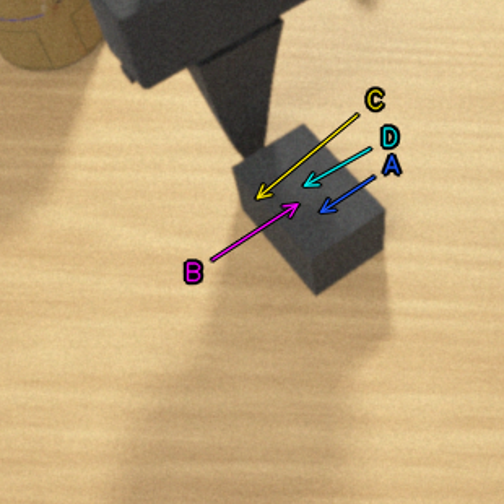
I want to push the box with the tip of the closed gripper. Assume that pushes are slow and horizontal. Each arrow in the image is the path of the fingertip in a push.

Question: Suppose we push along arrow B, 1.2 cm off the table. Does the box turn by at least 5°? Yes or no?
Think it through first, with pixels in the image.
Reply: The push goes from (212, 259) to (297, 204).
In the image, it goes mostly right.
The center of mass is at (309, 209). Projected to the push's height, it's at (310, 218).
The push's line passes above the center of mass.
Pushing right, above the center of mass, turns it clockwise.
Answer: Yes
